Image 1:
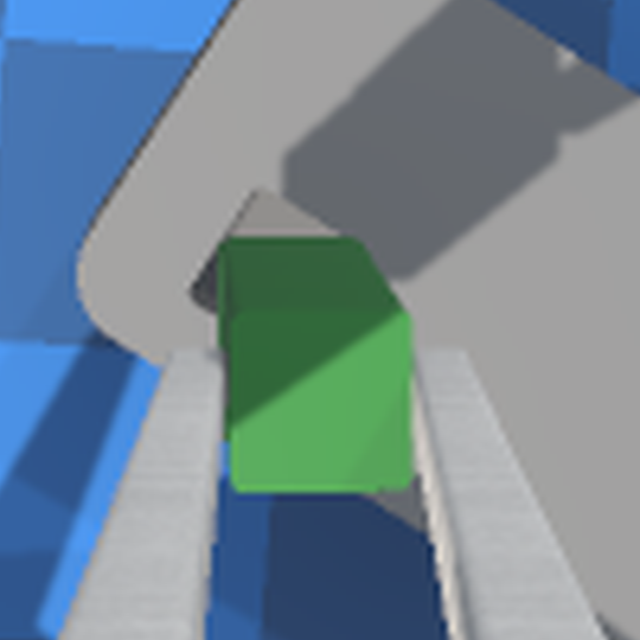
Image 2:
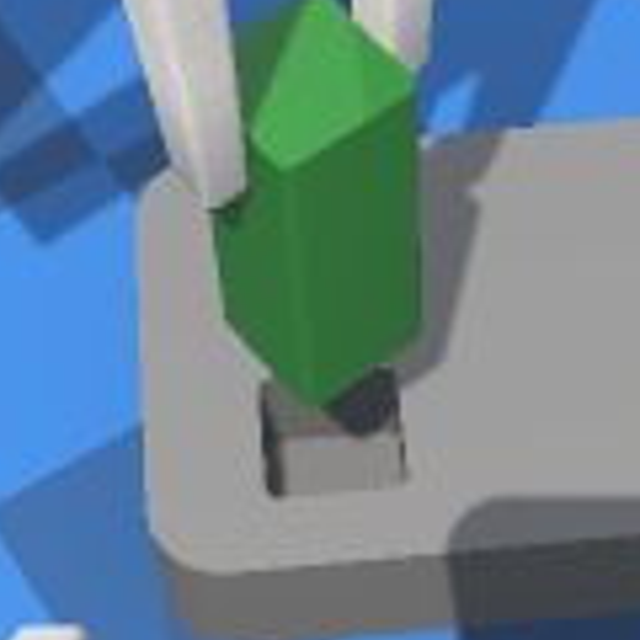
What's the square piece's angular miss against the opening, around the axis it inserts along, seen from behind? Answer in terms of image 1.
33.0 degrees counterclockwise
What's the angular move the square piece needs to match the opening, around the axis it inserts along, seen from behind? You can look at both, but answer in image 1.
33.0 degrees clockwise
